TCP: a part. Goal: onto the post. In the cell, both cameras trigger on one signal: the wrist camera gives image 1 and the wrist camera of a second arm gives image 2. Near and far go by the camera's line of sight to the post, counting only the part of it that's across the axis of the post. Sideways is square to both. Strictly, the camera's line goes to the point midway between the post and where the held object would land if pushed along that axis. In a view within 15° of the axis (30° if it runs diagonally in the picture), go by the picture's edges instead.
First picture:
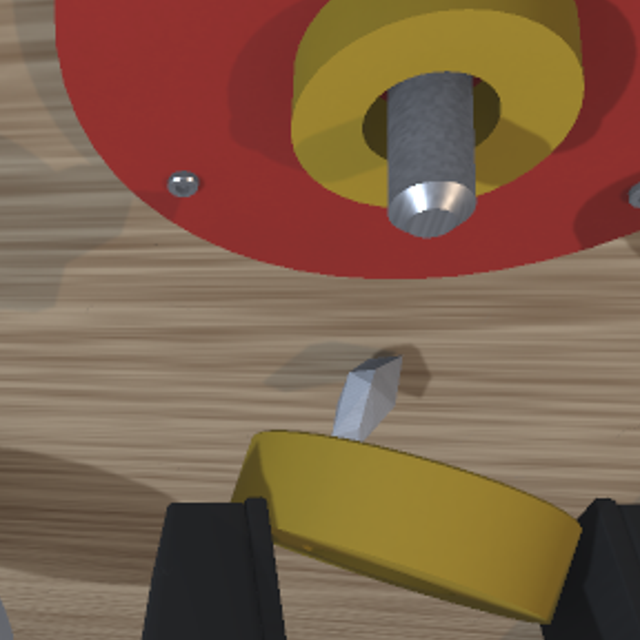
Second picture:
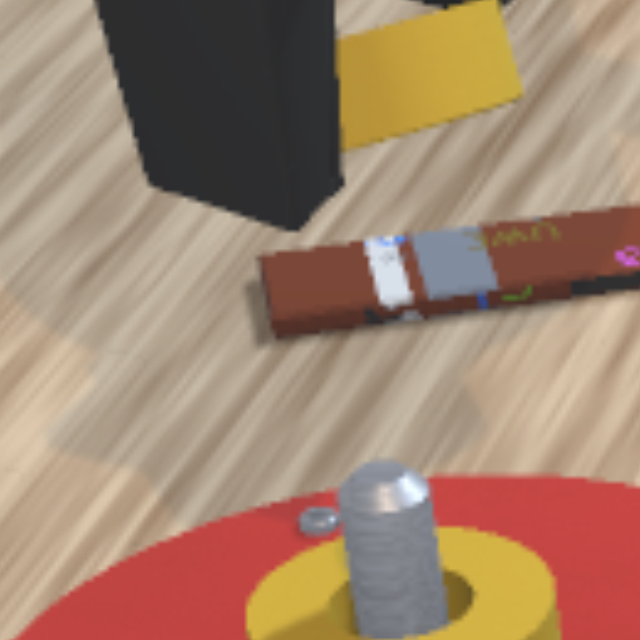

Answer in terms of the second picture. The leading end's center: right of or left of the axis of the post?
Right
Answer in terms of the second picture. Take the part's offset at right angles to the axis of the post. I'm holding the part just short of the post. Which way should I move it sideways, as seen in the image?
Left.
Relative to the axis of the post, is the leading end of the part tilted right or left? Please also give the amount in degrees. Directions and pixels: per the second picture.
9 deg right
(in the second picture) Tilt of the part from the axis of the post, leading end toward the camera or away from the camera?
Toward
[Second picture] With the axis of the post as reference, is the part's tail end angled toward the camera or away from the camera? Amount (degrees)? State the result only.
20 deg away
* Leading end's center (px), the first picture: [407, 482]
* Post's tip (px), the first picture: [431, 223]
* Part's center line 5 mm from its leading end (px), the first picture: [391, 530]
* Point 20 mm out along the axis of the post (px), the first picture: [433, 382]
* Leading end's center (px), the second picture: [363, 141]
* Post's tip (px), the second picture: [380, 472]
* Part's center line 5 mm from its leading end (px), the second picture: [346, 86]
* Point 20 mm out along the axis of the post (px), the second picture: [350, 280]
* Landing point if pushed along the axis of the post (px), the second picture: [410, 459]
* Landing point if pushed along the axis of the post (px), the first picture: [406, 211]
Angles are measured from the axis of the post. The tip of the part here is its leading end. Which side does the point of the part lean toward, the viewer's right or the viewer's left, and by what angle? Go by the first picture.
The viewer's right, 18°
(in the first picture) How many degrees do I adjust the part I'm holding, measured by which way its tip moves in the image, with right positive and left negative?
-18°
